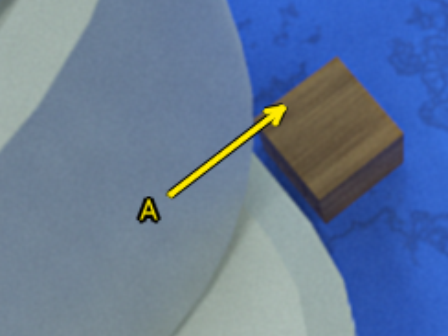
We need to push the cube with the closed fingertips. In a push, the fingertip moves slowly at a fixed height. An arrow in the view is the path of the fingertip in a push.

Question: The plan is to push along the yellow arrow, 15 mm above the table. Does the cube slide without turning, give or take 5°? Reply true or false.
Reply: false
